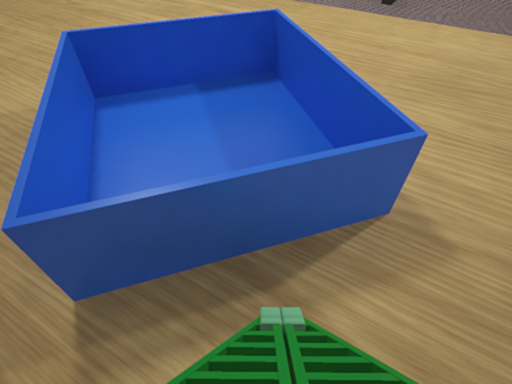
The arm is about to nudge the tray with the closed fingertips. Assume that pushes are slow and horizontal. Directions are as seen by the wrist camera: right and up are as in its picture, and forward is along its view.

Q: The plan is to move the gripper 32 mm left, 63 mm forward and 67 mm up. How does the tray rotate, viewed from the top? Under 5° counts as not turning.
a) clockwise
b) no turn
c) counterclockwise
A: b

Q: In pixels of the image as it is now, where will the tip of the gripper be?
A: (222, 180)

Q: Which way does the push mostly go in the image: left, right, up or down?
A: up

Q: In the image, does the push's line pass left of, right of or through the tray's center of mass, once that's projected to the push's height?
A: Through it

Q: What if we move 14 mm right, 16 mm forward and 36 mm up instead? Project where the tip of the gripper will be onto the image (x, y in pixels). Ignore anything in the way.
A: (305, 240)

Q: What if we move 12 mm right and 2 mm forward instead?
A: (305, 325)
